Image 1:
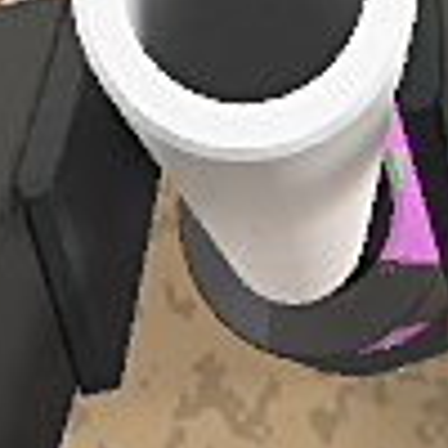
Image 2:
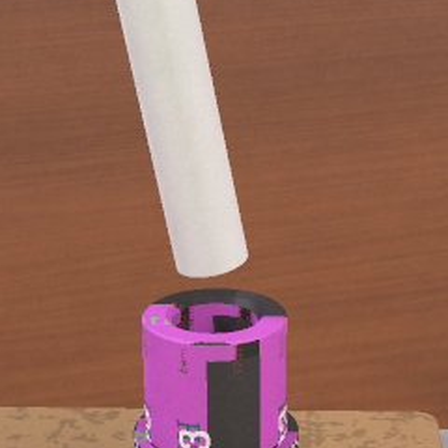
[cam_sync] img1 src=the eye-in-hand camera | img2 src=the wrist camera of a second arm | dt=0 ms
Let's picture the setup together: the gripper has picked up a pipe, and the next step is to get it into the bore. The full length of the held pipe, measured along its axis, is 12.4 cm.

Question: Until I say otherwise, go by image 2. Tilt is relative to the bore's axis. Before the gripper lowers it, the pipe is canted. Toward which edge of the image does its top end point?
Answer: Left
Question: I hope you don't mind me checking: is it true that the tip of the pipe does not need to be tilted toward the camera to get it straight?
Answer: No
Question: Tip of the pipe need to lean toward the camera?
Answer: Yes
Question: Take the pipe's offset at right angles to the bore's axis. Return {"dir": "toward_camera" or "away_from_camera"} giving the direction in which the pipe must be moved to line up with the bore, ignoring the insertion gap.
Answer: {"dir": "toward_camera"}
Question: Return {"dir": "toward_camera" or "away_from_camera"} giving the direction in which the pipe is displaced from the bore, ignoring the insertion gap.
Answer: {"dir": "away_from_camera"}
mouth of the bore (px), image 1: [310, 205]
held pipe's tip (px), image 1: [293, 223]
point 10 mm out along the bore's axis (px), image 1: [288, 203]
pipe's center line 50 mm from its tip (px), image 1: [283, 168]
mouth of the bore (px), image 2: [214, 314]
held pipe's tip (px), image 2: [212, 261]
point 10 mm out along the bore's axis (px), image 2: [213, 257]
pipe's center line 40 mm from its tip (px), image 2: [162, 29]
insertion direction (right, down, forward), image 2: [0.01, 0.95, 0.32]
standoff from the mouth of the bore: 9 mm
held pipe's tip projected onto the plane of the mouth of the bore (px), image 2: [213, 310]
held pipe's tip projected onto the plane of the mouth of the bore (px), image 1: [313, 224]
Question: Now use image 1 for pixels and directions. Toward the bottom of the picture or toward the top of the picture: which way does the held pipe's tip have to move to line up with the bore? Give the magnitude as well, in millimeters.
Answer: up, 1 mm
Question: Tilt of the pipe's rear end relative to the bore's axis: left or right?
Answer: right
